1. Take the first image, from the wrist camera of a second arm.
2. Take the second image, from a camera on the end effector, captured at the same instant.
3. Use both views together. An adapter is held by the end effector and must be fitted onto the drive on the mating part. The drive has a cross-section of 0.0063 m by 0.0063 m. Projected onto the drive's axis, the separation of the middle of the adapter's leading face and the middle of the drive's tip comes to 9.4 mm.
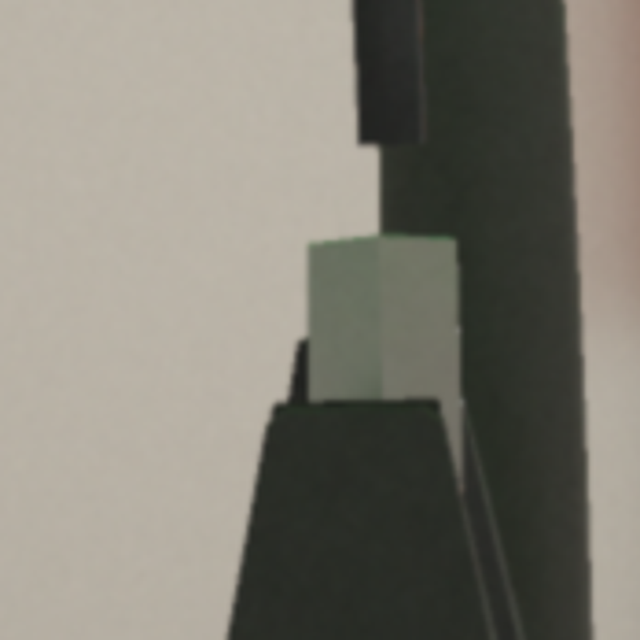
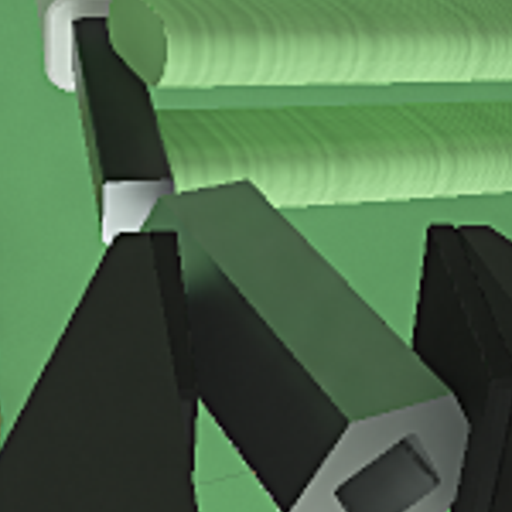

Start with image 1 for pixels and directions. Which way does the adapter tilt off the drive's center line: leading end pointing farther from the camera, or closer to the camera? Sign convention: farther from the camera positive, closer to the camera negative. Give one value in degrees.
16

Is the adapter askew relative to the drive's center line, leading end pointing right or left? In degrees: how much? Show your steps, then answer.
Leading end at x=383, y=246
10 mm back along its center line: x=385, y=352
If it were straight, that would be at x=386, y=350
The difference has a component of 1.2 px left
At about 10.66 px/mm, that's 1.2 / 10.66 = 0.1 mm
Its tail end leans asin(0.1 / 10) = 1° that way, so its leading end points right
Final answer: 1° right

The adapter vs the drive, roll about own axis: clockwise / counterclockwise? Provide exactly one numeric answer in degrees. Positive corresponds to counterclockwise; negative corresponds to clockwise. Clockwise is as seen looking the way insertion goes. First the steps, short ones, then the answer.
Across its leading end, its midline runs from x=318, y=253 to x=451, y=238
Matched to the drive, that would run from x=304, y=249 to x=462, y=243
So it's rolled about 29° counterclockwise
Final answer: 29

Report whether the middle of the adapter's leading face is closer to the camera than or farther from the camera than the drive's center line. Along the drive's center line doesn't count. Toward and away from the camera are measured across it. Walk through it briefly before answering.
Image 1: leading end at x=383, y=246, drive at x=392, y=142
Image 2: leading end at x=198, y=257, drive at x=138, y=212
Let g be the gap along the axis, d the offset away from image 1's camera, and s the offset to the right in image 1
s ≈ -1.2 mm
In image 1 it looks 9.7 mm out along the axis: 1.0 g - 0.08 d = 9.7
In image 2 it looks 4.0 mm across the axis (right is positive): -0.96 d - 0.26 s = 4.0
Solving: g = 9.4 mm, d = -3.8 mm
Final answer: closer
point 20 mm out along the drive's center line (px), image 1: x=399, y=348
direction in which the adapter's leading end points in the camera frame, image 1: [0.00, -0.95, 0.31]
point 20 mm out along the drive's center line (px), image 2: x=168, y=343
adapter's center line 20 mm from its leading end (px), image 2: x=312, y=394
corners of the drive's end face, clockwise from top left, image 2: x=103, y=182, x=175, y=179, x=173, y=240, x=102, y=243
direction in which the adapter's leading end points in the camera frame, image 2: [-0.33, -0.39, 0.86]
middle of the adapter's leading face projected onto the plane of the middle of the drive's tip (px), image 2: x=182, y=200
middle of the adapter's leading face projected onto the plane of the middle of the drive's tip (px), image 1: x=379, y=146
